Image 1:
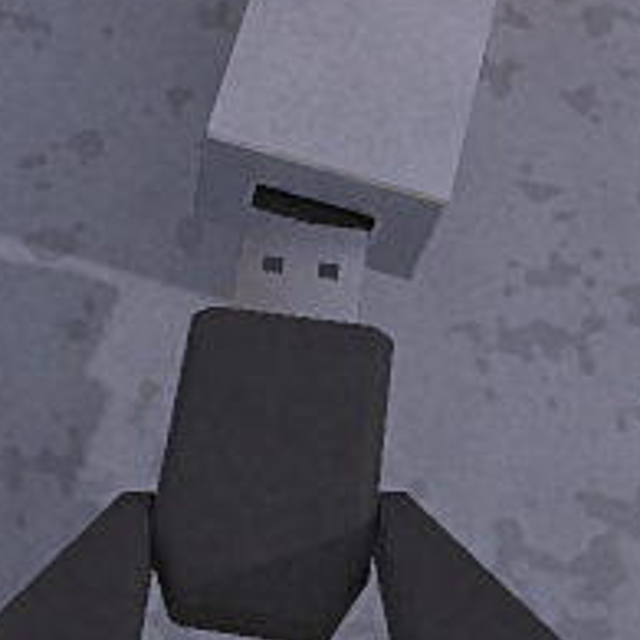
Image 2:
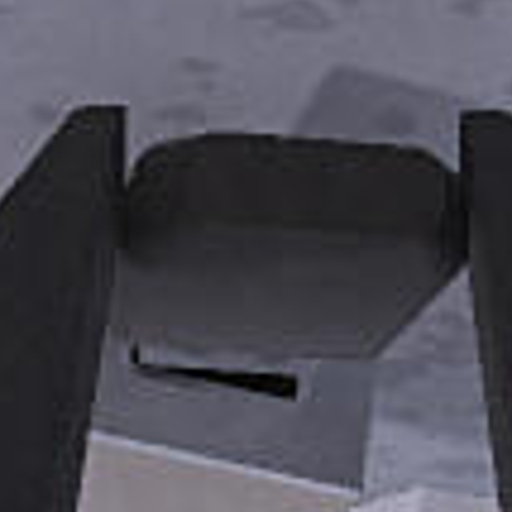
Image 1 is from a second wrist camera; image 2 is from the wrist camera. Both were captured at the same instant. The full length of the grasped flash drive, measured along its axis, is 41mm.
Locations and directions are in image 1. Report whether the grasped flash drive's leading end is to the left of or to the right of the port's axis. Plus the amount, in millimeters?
0.0 mm
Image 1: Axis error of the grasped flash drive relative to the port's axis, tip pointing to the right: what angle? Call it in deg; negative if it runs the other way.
-5.7
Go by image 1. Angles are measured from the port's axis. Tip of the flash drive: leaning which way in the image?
Left
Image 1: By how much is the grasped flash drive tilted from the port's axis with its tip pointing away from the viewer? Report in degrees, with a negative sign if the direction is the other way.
8.3
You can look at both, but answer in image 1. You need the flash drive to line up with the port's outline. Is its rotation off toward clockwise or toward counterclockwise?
It's off toward counterclockwise.
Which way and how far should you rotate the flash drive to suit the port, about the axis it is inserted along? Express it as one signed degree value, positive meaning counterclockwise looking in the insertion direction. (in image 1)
-7.5°
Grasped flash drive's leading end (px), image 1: [306, 235]
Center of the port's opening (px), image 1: [312, 211]
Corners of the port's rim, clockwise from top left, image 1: [256, 182], [377, 217], [367, 240], [250, 206]
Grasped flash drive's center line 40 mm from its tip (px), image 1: [250, 612]
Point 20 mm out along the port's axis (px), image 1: [262, 389]
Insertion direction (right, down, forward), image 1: [0.28, -0.84, 0.46]
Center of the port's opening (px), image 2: [218, 351]
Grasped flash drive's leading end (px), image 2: [227, 338]
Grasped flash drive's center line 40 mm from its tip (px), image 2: [314, 189]
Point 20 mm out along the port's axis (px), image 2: [291, 253]
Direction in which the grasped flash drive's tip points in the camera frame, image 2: [-0.13, 0.31, 0.94]
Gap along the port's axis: 2.9 mm
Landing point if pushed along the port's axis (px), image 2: [217, 351]
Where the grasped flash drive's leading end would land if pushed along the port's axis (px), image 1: [313, 211]
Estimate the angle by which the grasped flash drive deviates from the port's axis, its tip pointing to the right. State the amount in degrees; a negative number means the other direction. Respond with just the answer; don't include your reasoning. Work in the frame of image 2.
6.8
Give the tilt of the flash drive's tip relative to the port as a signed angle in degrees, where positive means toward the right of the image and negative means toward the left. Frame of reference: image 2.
+6.8°
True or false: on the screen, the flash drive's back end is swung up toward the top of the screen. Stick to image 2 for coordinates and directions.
False
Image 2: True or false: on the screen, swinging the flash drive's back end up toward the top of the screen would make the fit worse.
False
